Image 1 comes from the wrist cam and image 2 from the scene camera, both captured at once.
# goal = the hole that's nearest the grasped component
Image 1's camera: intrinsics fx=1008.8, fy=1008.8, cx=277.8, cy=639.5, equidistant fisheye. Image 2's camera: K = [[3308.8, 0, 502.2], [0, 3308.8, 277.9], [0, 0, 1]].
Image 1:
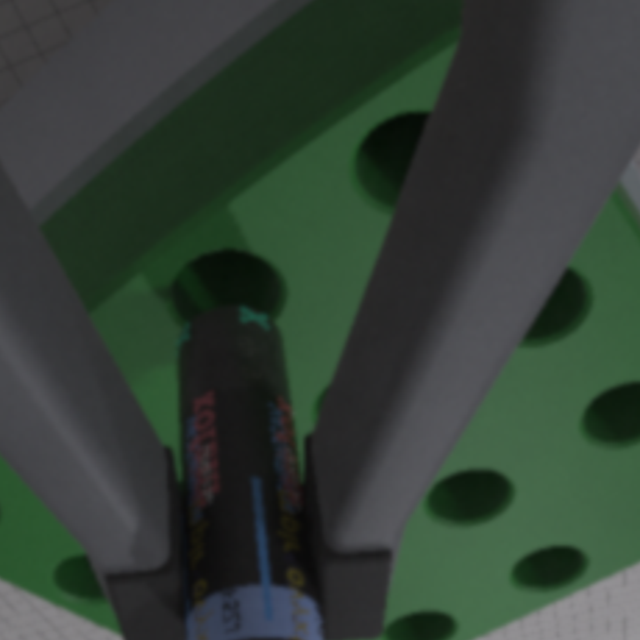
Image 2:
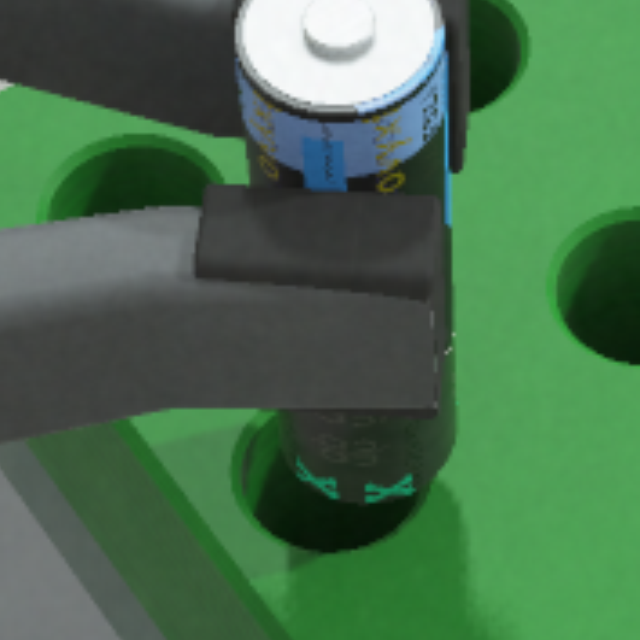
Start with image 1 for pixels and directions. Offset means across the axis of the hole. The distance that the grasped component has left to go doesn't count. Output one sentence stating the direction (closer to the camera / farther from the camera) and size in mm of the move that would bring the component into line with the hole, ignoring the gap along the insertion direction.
Move it 4.1 mm closer to the camera.
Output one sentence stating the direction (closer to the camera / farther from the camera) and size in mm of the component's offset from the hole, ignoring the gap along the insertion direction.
The component is 4.1 mm farther from the camera.
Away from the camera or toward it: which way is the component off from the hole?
away
